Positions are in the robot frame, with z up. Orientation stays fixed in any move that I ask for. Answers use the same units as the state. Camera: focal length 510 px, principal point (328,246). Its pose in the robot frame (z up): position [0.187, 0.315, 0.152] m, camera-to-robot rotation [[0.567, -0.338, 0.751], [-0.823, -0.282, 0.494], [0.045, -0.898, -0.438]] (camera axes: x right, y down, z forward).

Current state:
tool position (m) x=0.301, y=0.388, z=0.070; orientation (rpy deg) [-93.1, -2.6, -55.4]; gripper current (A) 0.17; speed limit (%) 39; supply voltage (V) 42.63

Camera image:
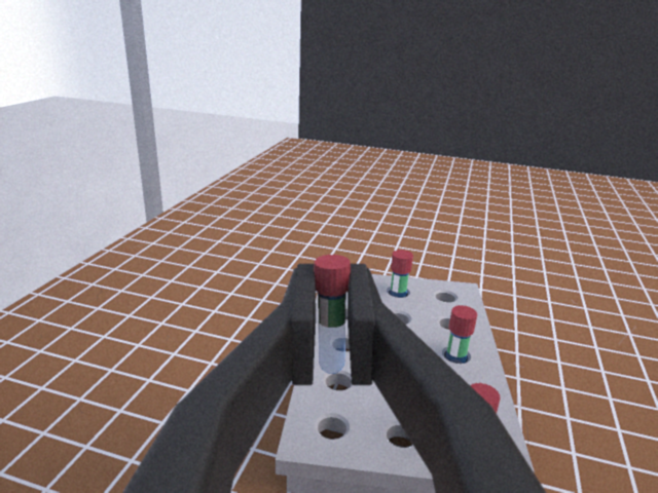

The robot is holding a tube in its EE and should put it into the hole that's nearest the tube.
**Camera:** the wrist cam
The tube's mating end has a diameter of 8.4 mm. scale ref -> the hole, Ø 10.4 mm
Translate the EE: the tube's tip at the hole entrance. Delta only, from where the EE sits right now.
x=0.004, y=0.001, z=-0.028
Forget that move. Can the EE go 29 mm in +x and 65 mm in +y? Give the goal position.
x=0.330, y=0.453, z=0.070
